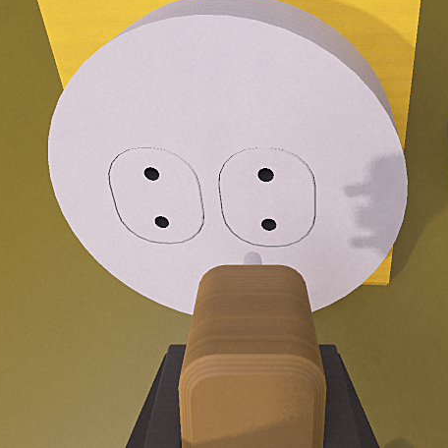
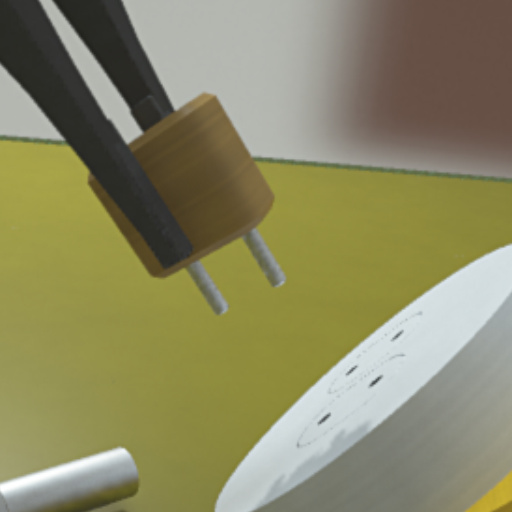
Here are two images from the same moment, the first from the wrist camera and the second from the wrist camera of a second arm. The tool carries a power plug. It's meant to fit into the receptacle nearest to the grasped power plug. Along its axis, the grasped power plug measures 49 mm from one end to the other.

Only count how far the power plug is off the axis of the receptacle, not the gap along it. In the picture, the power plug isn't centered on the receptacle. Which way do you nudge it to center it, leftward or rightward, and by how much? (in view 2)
Rightward, 2 mm
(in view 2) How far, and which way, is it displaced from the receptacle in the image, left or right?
2 mm left
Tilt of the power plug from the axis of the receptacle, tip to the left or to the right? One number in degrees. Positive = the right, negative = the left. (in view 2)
-9
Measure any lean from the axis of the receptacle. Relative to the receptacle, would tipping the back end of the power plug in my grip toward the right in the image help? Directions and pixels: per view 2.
No
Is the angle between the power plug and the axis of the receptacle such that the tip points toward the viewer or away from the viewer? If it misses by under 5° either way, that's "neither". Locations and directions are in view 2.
away
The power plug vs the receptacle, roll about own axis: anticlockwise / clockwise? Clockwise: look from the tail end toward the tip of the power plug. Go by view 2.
clockwise
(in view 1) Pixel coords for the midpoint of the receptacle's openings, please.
(267, 200)
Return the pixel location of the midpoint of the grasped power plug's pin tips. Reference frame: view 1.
(252, 293)
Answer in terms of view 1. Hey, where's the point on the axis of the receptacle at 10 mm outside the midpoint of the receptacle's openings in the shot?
(263, 219)
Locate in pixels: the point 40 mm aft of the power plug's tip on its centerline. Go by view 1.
(252, 416)
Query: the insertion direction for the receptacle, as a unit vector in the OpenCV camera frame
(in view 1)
[0.13, -0.53, 0.84]
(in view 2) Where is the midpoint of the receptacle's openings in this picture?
(349, 400)
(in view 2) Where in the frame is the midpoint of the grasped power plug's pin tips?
(250, 297)
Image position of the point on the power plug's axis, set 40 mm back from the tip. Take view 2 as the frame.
(166, 164)
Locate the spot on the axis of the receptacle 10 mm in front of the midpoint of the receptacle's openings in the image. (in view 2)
(325, 373)
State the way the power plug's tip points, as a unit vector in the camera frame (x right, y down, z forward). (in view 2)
[0.53, 0.77, 0.35]
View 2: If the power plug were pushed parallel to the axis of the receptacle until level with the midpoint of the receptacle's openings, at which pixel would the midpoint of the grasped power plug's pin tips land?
(344, 404)
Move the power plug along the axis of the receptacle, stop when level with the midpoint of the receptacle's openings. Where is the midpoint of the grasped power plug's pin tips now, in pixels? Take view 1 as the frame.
(268, 205)
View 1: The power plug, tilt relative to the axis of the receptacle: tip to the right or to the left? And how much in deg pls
left, 5°
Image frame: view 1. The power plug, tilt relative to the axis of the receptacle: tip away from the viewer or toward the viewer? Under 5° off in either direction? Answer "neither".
away
